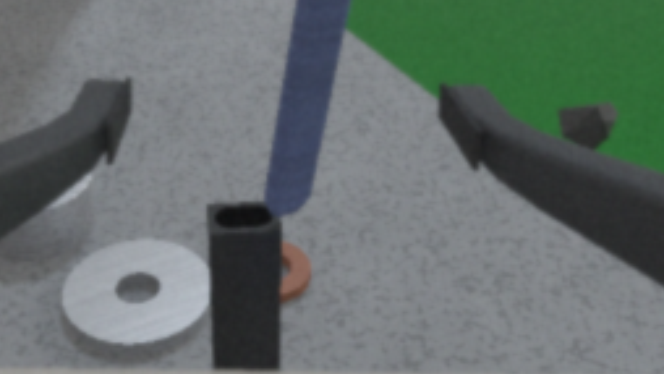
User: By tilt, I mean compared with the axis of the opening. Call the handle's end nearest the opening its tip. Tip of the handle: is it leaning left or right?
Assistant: Left.
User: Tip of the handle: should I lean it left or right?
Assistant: Right.
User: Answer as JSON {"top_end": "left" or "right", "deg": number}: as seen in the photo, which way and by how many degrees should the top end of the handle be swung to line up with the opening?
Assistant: {"top_end": "left", "deg": 7}
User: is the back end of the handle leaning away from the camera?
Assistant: no
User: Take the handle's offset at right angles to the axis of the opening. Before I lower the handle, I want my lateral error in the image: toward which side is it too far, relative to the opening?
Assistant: The right.
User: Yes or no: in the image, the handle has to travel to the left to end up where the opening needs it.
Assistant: Yes
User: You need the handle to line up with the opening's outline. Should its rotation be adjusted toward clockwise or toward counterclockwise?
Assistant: It should be adjusted toward clockwise.
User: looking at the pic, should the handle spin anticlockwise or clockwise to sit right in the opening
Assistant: clockwise
